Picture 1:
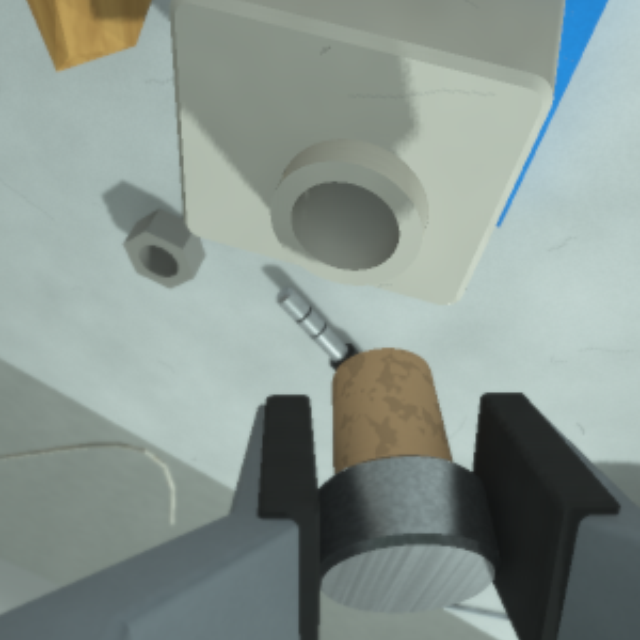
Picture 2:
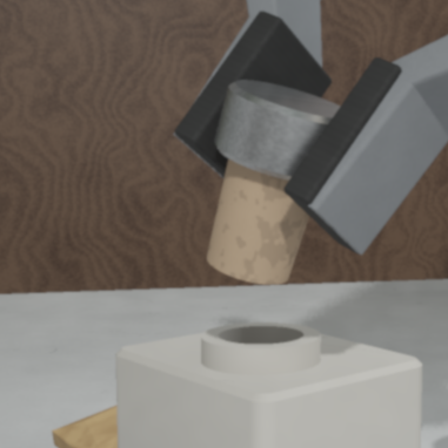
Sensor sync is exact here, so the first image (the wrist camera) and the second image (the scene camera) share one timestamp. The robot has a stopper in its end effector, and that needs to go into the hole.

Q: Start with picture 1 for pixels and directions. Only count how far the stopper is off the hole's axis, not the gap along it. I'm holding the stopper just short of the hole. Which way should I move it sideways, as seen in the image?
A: Left.

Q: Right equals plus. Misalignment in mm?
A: 13.1 mm

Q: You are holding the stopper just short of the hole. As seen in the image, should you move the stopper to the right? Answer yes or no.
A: No

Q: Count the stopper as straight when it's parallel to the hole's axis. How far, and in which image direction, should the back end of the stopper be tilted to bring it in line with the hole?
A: 17° to the left

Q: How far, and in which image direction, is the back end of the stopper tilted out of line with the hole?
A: 17° to the right

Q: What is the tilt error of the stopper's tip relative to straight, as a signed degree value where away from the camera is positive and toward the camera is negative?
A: +7°

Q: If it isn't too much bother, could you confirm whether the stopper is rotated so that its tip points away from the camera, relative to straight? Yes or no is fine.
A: Yes

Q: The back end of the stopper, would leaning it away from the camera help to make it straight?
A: Yes

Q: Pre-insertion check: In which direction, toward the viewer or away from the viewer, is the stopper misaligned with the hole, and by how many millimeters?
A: Away from the viewer, 12.9 mm

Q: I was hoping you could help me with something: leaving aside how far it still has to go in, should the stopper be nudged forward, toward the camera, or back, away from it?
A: forward
